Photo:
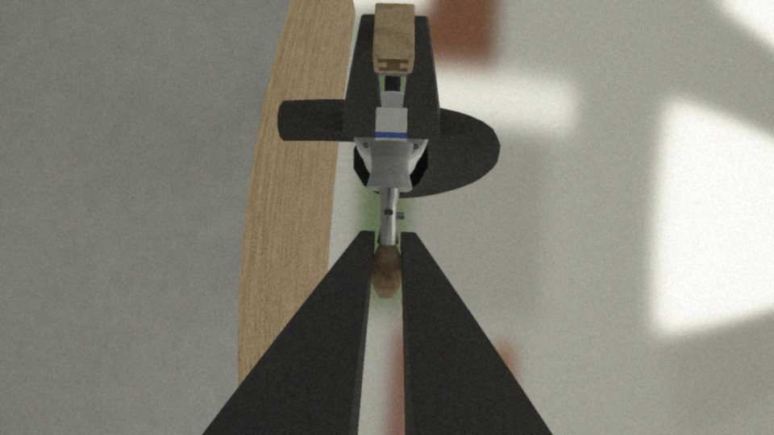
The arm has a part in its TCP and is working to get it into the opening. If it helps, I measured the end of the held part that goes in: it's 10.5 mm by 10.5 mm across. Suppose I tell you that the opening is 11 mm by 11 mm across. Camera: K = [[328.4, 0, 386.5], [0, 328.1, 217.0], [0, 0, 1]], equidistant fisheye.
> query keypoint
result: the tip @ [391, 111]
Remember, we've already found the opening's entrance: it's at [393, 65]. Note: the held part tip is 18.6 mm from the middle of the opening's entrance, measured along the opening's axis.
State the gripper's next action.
It's lined up and straight, so guide it straight in.

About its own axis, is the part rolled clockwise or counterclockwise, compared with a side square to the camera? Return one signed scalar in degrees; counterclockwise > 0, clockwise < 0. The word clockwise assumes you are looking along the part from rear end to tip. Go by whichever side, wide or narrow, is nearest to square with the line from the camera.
0

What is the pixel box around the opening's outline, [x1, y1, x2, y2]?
[377, 58, 408, 71]

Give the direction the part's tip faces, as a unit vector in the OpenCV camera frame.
[0.03, -1.00, -0.02]

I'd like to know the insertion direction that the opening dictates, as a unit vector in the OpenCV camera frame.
[0.03, -1.00, -0.02]

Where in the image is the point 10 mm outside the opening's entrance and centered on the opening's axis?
[392, 89]

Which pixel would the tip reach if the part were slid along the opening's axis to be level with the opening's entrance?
[393, 65]

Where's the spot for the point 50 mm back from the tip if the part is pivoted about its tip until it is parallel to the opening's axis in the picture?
[387, 253]

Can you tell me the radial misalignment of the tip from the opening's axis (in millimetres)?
0.0 mm
